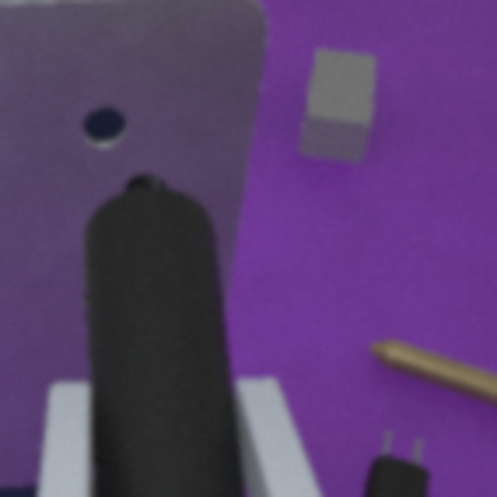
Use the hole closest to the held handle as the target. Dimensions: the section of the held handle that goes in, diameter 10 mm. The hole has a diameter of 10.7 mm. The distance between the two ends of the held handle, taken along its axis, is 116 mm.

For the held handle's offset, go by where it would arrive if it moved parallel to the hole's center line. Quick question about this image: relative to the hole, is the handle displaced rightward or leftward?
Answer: It's displaced rightward.

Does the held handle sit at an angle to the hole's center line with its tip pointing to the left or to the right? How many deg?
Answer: 4° right

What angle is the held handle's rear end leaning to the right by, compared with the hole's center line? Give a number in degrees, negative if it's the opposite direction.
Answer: -4

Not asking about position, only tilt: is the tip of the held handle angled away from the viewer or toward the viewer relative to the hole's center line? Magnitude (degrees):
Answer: 5° away

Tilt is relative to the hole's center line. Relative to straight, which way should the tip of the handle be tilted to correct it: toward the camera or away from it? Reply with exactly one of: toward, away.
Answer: toward

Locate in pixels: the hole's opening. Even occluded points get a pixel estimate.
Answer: [104, 127]

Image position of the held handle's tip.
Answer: [144, 190]

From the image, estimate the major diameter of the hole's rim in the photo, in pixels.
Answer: 43

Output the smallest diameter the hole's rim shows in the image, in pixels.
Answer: 36

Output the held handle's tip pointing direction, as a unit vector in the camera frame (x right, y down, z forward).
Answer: [0.02, -0.65, 0.76]

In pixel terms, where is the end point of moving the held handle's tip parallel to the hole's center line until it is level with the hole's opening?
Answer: [131, 126]

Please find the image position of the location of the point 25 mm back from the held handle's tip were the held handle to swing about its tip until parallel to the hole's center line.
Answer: [160, 265]
